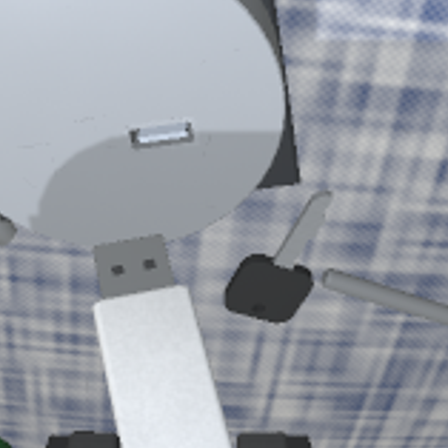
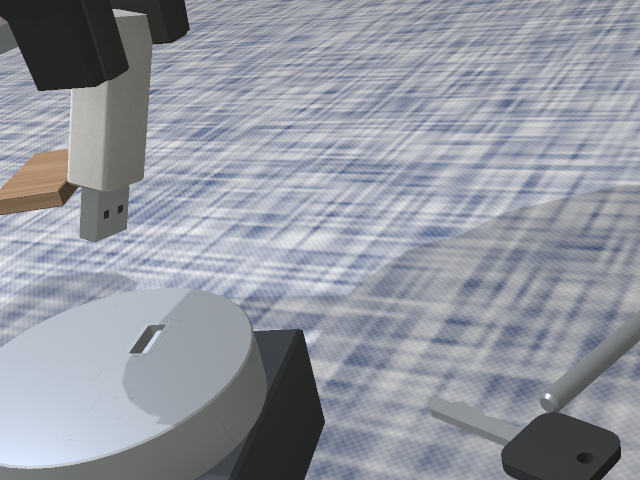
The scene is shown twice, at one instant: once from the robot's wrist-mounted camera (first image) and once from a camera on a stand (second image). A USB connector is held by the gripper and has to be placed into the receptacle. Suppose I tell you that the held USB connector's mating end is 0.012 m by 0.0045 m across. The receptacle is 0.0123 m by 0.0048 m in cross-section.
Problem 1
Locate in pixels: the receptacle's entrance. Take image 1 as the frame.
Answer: x=161, y=135
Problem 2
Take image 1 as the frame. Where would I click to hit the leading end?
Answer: x=128, y=246
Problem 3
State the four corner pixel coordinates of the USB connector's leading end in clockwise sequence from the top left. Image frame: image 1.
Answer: x=91, y=245, x=162, y=232, x=163, y=247, x=94, y=259
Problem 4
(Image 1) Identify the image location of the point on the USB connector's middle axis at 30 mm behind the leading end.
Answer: x=165, y=407
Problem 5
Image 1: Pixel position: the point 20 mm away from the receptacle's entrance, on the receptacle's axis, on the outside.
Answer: x=156, y=201
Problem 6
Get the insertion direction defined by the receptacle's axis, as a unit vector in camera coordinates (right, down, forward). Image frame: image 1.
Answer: [0.00, -0.56, 0.83]
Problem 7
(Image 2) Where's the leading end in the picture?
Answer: x=103, y=233
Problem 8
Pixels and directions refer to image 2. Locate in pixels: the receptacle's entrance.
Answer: x=147, y=338
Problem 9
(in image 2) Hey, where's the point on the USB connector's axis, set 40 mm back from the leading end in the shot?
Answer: x=113, y=52
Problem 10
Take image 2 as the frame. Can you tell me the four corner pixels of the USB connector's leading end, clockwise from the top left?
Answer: x=78, y=238, x=110, y=225, x=127, y=229, x=95, y=242
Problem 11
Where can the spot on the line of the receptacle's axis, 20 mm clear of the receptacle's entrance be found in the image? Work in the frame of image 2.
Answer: x=124, y=266
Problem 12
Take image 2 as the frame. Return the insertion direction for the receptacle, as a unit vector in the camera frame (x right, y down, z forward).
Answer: [0.20, 0.88, 0.43]
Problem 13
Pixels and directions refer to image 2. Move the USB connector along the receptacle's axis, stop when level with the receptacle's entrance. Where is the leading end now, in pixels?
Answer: x=141, y=349
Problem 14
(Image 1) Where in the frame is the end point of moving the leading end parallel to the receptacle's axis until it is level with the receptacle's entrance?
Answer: x=140, y=140
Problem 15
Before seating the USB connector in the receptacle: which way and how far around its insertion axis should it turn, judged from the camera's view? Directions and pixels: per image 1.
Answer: counterclockwise 9°
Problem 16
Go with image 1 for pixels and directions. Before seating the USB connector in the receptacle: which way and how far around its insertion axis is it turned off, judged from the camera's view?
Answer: clockwise 9°
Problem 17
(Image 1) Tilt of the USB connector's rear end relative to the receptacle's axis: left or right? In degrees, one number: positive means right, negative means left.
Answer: 16
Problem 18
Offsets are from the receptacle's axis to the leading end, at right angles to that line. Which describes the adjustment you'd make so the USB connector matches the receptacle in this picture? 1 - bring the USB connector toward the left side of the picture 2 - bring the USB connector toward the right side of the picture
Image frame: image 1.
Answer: 2
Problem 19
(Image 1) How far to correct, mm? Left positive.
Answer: -4.1 mm
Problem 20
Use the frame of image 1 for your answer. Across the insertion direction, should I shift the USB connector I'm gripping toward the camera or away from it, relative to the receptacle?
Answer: I should shift it toward the camera.
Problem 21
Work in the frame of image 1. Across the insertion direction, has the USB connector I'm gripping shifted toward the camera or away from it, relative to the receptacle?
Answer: It has shifted away from the camera.
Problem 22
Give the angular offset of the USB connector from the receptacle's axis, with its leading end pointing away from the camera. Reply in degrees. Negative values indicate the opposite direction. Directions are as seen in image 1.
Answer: -12
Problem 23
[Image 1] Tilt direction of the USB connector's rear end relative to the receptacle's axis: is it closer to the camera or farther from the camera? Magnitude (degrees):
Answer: Farther, 12 degrees
